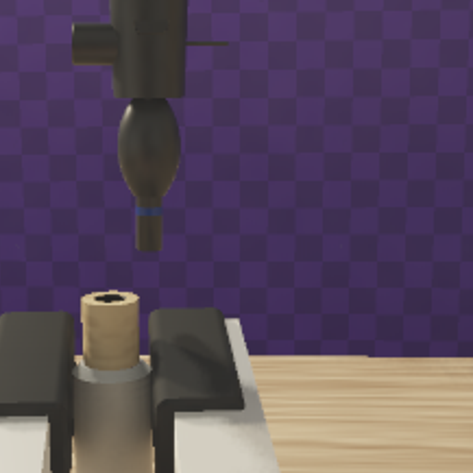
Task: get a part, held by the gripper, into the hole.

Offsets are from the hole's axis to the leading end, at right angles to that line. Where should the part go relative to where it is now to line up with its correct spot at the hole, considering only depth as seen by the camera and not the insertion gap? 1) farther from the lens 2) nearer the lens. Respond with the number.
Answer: 2

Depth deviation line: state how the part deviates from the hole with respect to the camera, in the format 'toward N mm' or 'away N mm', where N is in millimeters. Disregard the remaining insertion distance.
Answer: away 7 mm

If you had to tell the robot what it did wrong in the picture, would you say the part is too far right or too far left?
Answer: I'd say it's too far right.

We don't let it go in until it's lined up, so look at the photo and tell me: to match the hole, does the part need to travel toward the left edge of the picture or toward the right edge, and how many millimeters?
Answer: Toward the left edge, 5 mm
